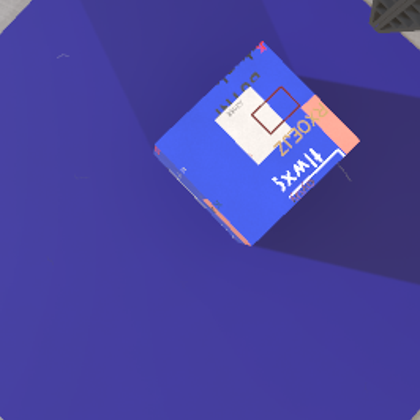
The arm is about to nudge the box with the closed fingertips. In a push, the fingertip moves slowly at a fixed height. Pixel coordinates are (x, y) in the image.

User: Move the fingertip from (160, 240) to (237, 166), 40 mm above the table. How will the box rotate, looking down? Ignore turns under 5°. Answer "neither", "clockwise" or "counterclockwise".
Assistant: neither
